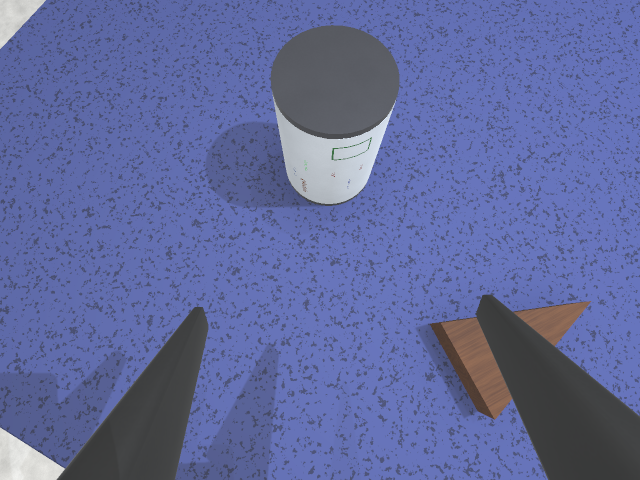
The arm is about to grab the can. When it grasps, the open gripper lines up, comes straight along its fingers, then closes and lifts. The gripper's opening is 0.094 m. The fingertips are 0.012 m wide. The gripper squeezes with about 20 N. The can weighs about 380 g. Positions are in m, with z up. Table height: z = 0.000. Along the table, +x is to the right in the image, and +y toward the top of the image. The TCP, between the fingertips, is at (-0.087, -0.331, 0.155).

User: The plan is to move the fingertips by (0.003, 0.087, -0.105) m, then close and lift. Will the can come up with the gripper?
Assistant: No

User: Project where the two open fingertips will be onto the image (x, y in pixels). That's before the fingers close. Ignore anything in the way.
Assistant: (267, 196) and (400, 191)
